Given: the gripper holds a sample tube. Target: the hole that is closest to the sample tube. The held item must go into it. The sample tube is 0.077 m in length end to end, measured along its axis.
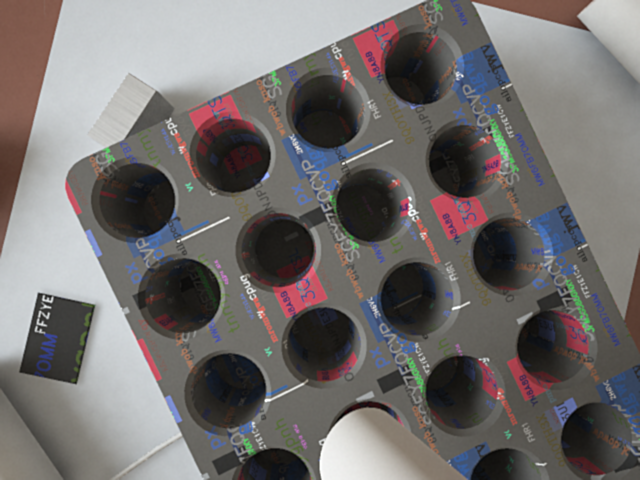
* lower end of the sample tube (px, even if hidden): (361, 453)
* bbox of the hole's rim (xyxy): [332, 403, 407, 478]
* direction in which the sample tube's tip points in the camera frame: [-0.33, 0.03, 0.94]
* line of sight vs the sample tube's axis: 39°
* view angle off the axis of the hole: 31°
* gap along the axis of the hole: 24.7 mm
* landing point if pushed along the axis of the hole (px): (350, 410)

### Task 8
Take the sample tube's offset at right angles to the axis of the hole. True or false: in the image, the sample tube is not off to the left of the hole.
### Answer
False

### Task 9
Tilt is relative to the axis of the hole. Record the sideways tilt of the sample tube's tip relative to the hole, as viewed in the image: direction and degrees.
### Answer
Left, 18°

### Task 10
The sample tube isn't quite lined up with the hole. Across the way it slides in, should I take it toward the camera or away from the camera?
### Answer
away

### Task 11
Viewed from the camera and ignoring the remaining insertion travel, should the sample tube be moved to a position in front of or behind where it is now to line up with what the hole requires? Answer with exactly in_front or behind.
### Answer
behind
